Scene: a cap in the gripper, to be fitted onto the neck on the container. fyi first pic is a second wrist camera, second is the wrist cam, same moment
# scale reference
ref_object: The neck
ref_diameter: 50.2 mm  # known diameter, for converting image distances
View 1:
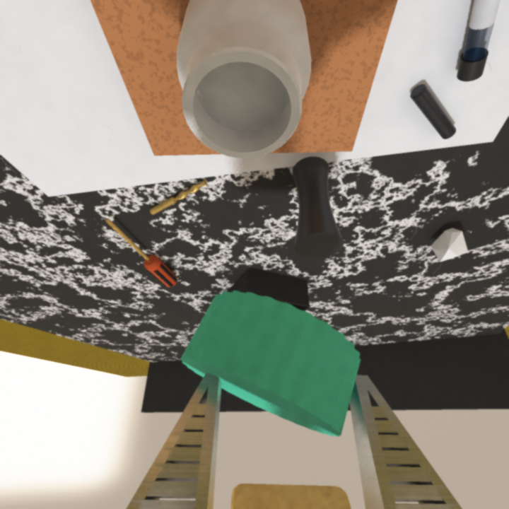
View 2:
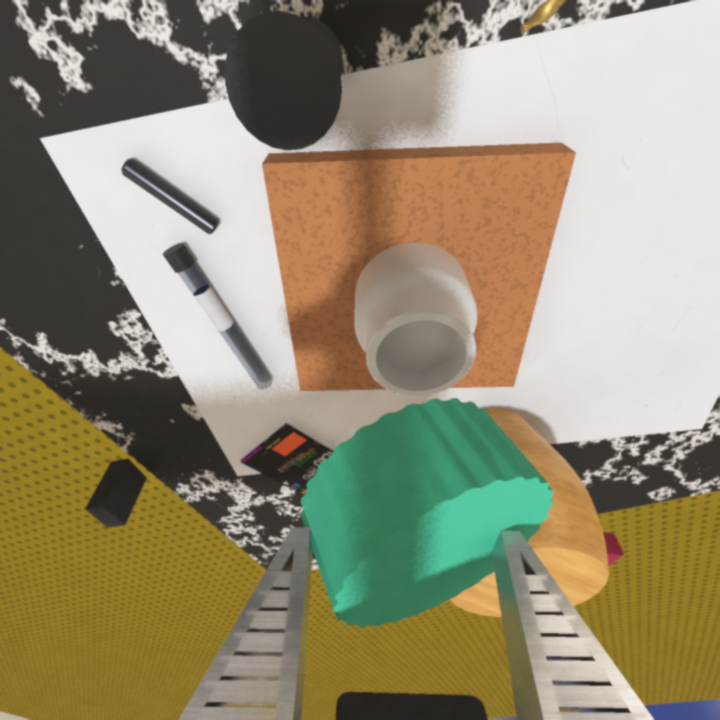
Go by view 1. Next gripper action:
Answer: Swing the cap's tail end 23° right, pivoting on its leading end. Shift the cap 15.7 mm left and 27.9 mm closer to the camera. Then slide it straight on.
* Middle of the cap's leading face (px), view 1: [281, 333]
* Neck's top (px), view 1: [242, 113]
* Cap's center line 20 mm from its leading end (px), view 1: [260, 387]
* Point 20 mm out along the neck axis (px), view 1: [240, 146]
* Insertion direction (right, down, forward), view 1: [0.01, -0.88, 0.48]
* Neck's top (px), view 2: [420, 358]
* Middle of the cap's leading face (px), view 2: [402, 477]
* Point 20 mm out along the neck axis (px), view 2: [425, 387]
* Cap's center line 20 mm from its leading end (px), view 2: [441, 545]
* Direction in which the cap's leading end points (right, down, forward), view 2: [-0.38, -0.61, 0.69]
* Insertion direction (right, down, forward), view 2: [0.01, -0.65, 0.76]
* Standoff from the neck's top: 85.9 mm
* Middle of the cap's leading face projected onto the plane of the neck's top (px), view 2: [388, 305]
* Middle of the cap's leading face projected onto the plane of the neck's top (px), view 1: [276, 164]
